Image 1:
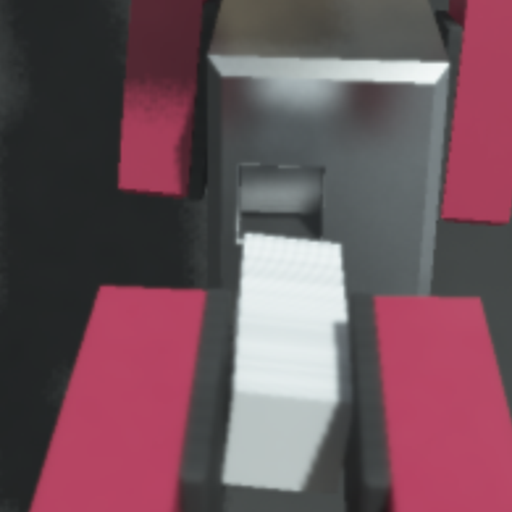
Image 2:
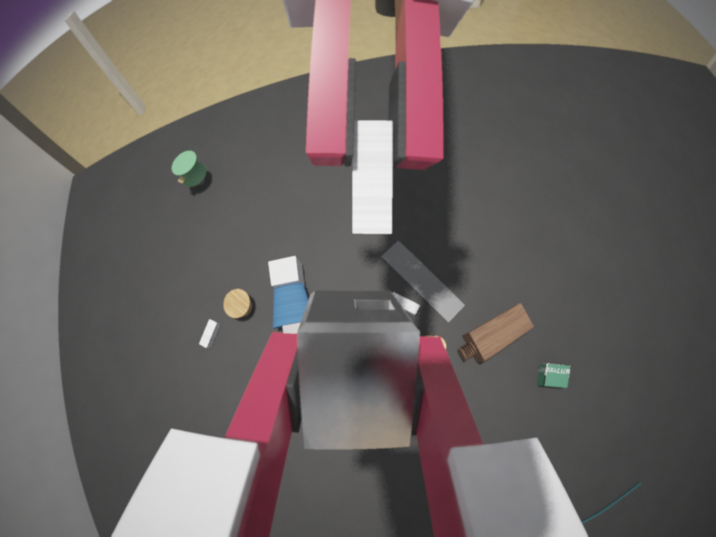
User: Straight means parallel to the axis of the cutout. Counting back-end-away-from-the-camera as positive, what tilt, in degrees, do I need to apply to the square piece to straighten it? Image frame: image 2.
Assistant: 2 degrees

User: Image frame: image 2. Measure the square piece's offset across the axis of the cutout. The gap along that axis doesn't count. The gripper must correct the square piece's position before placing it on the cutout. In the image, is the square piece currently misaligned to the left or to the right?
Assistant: To the left

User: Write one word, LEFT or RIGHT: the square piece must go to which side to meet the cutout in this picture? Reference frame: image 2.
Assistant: RIGHT

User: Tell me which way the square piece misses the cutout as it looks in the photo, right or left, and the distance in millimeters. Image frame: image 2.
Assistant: Left, 1.1 millimeters

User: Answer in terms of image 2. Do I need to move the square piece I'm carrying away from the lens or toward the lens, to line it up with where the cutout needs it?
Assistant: I need to move it away from the lens.

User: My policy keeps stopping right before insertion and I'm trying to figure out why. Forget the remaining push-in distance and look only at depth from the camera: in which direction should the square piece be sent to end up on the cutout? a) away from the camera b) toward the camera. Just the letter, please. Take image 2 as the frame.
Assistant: a
